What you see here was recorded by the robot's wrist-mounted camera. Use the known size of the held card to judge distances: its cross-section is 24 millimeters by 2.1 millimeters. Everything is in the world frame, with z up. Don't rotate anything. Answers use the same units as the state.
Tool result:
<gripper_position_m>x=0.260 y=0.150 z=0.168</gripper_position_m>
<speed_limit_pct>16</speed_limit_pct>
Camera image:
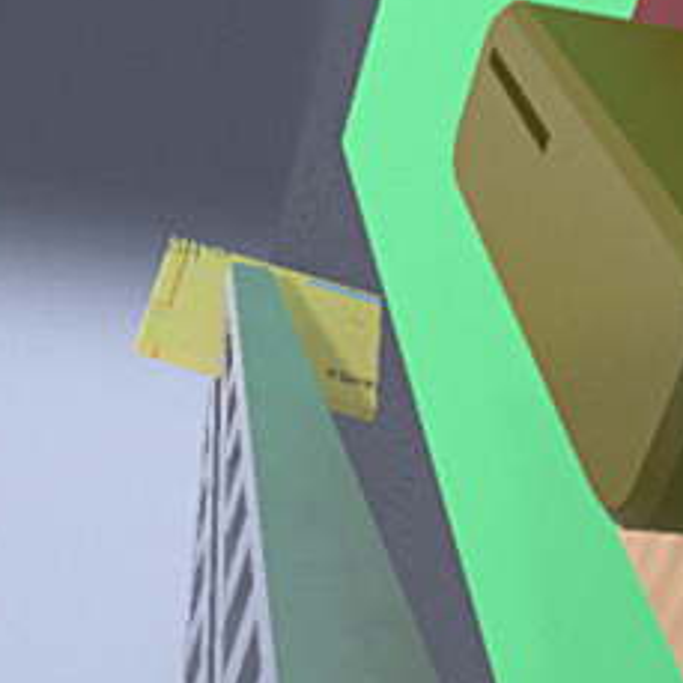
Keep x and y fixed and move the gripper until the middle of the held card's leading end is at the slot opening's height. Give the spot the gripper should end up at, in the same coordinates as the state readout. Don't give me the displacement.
x=0.260 y=0.150 z=0.163
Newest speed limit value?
16%
